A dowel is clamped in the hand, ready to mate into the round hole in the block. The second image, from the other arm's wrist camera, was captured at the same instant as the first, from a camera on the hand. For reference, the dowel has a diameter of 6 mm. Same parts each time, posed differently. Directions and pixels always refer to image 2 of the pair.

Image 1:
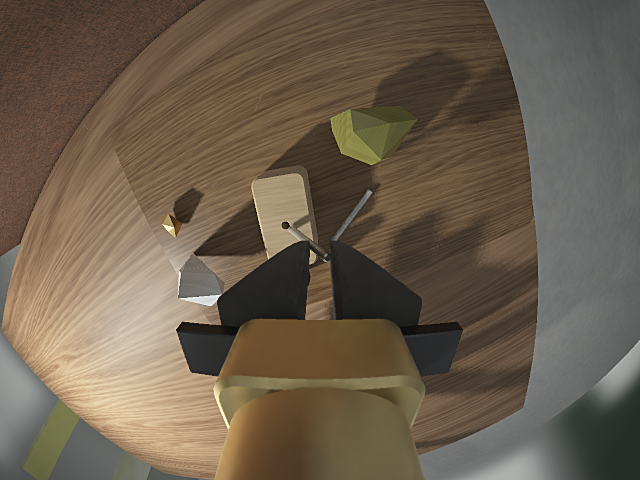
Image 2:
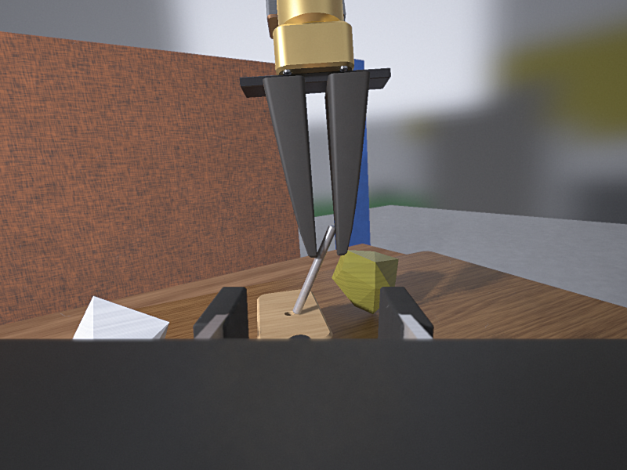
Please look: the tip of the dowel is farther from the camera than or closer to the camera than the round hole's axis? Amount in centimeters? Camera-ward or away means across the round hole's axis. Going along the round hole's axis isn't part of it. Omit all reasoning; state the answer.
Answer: closer, 0.3 cm

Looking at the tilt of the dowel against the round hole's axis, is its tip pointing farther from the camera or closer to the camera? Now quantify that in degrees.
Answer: 0 degrees

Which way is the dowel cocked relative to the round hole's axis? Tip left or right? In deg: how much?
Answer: left, 27 degrees

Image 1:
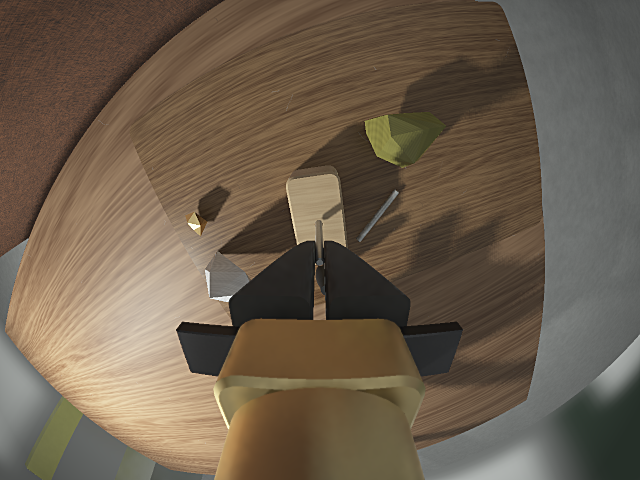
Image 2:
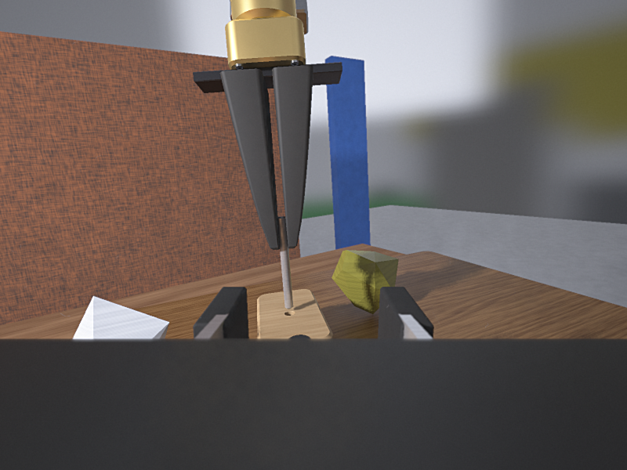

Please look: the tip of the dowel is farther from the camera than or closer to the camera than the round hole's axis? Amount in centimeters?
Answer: farther, 0.3 cm

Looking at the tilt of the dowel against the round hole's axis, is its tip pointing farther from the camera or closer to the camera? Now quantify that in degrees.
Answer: farther, 2 degrees

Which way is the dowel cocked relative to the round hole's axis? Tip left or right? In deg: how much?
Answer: 0 degrees

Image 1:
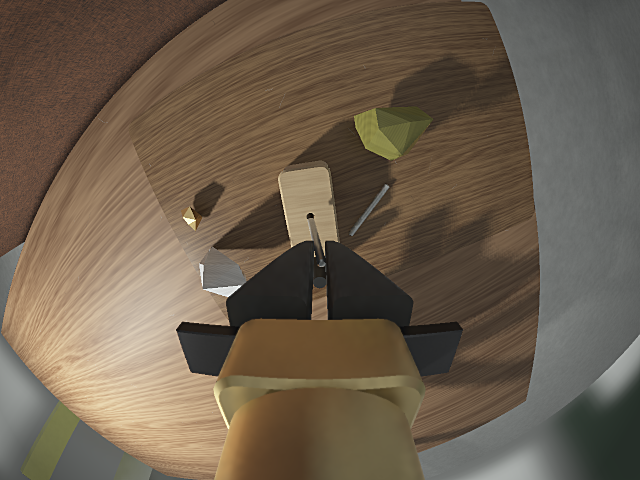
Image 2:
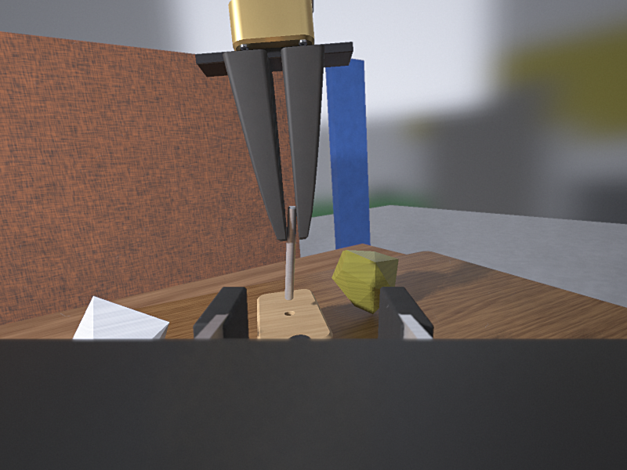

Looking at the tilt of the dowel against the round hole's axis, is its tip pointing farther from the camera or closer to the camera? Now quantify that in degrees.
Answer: farther, 7 degrees

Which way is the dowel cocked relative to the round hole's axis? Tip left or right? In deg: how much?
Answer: left, 6 degrees

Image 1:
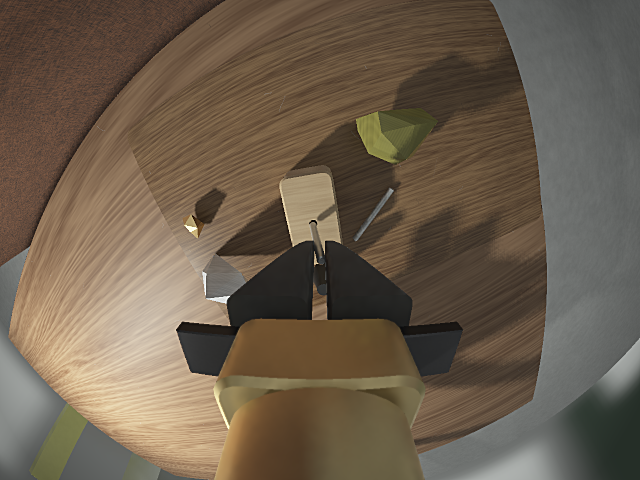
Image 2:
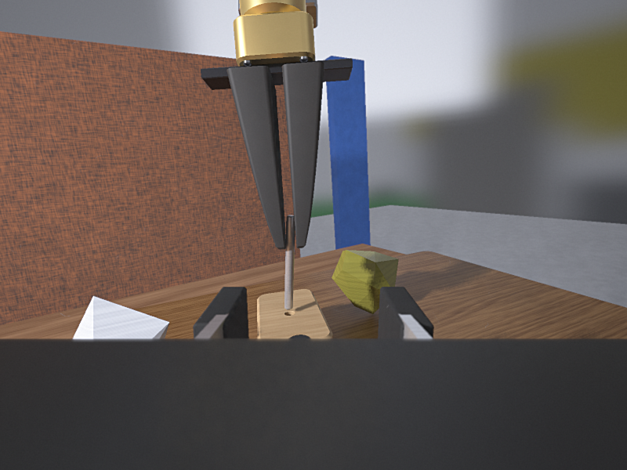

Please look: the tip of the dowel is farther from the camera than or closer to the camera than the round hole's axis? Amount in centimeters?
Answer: 0.0 cm

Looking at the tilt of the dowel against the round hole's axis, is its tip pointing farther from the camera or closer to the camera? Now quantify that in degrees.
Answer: farther, 1 degree

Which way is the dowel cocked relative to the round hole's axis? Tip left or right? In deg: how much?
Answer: left, 6 degrees

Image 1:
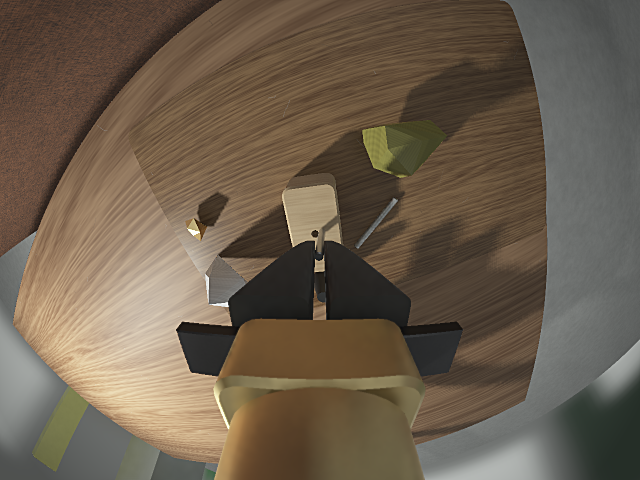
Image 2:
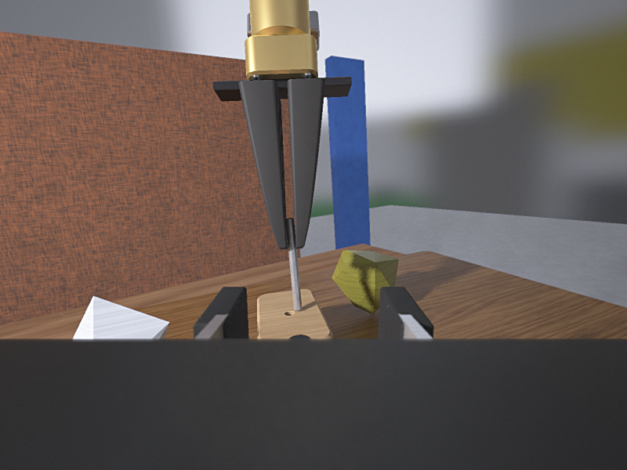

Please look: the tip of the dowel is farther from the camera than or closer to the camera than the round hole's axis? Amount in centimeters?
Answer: farther, 0.2 cm

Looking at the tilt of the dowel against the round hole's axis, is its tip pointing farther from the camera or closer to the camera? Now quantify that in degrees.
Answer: closer, 11 degrees

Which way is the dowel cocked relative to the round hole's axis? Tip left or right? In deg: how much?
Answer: 0 degrees
